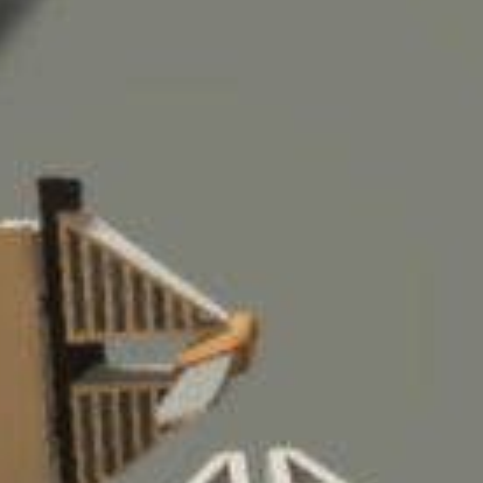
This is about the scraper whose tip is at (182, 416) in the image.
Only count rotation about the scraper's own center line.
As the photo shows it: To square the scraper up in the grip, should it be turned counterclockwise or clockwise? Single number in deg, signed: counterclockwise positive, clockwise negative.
-17
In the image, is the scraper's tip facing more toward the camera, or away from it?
Toward
